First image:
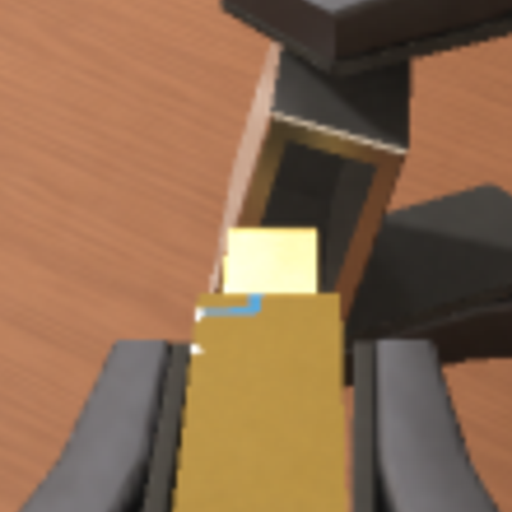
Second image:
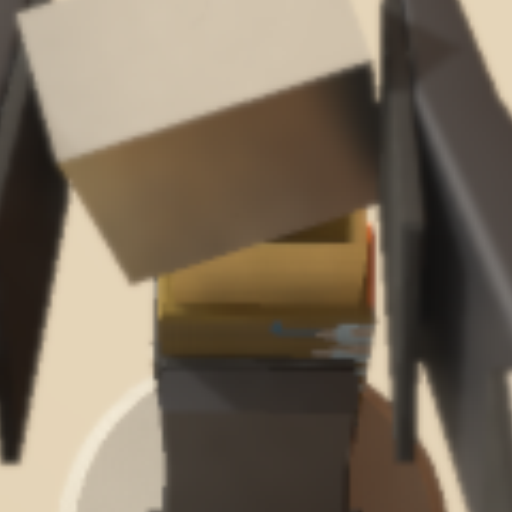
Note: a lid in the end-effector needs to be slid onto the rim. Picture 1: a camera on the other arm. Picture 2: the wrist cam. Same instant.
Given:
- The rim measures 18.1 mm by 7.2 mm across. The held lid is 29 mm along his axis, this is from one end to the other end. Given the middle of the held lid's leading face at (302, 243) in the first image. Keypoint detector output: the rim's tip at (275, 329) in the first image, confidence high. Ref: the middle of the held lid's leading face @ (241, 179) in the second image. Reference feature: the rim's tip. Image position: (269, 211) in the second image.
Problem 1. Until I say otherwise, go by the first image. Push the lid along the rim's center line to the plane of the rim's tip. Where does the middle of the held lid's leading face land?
(301, 302)

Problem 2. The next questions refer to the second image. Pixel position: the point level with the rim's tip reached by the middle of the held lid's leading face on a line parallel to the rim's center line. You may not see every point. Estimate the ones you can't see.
(241, 233)

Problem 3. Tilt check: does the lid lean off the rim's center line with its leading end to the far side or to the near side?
Far side

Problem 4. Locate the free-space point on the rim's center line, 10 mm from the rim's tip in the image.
(270, 165)

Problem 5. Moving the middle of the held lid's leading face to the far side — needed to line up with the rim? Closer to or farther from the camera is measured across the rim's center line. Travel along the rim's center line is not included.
Yes

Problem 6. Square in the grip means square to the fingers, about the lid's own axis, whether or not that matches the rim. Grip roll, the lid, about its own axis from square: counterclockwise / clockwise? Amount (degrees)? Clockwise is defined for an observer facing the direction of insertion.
17 deg counterclockwise

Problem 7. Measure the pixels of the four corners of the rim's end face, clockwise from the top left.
(171, 175), (366, 176), (368, 248), (169, 246)

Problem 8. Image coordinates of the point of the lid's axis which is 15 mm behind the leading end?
(218, 112)

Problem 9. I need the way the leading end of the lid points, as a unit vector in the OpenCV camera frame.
[0.10, 0.41, 0.91]

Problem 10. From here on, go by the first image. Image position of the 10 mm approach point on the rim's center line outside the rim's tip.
(277, 277)

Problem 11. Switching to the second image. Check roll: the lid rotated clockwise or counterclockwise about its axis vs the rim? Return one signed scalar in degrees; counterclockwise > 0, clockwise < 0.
17

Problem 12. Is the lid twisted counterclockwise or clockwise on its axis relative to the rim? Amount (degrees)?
17 deg counterclockwise

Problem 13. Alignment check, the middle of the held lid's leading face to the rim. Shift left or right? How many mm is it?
2.5 mm right

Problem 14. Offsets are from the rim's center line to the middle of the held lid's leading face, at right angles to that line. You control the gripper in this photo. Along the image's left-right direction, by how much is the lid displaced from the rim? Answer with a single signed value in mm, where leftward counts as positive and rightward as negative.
+2.5 mm

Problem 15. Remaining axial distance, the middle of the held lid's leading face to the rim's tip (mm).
11.9 mm

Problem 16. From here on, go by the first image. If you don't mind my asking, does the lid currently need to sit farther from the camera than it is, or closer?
farther

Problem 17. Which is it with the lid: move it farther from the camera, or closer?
Move it farther from the camera, 2.6 mm.

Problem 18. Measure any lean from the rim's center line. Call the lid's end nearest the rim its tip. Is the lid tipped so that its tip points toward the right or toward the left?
Its tip points toward the left.

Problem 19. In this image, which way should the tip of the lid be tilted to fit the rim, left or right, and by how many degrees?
Right, 3 degrees
